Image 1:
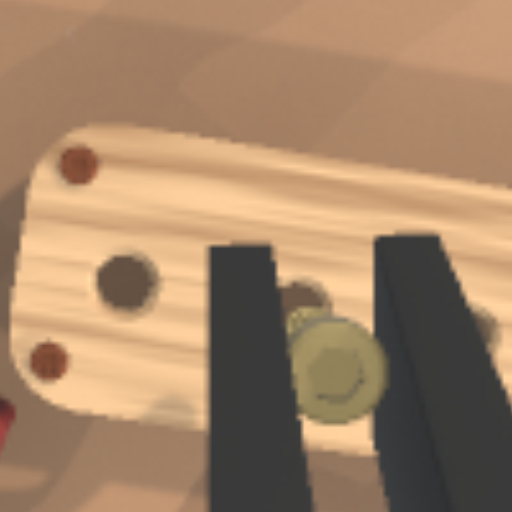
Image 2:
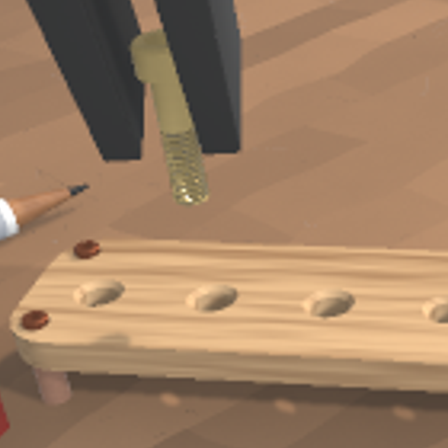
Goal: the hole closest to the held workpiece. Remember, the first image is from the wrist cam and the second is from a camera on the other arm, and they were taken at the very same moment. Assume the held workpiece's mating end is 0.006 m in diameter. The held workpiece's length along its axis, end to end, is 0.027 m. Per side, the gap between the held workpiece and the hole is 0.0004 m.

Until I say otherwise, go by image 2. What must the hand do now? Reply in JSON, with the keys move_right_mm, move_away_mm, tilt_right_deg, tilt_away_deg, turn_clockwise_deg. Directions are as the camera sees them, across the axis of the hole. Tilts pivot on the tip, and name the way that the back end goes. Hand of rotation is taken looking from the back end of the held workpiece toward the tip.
{"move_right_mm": 0.0, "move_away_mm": 0.0, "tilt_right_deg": 0, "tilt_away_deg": 0, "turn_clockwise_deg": 0}
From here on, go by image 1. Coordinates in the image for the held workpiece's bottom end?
(309, 334)
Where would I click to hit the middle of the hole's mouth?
(295, 312)
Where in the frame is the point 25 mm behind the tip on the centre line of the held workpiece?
(334, 371)
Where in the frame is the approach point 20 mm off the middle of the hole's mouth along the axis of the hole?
(310, 335)
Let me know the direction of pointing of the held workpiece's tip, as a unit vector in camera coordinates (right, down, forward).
[-0.01, -0.08, 1.00]
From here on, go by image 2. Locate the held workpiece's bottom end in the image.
(192, 197)
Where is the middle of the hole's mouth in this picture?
(212, 298)
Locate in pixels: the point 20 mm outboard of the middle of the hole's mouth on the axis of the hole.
(190, 192)
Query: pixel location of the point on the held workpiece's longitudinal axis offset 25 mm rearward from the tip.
(162, 50)
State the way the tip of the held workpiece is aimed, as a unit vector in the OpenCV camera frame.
[0.06, 0.78, 0.63]
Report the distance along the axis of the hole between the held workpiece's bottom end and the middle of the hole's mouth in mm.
19.1 mm
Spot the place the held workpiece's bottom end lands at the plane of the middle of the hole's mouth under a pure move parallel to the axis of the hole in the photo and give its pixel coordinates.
(212, 298)
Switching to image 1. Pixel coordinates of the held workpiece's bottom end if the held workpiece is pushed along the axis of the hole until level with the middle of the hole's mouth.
(296, 312)
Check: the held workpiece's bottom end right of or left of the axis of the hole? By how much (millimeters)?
0.0 mm
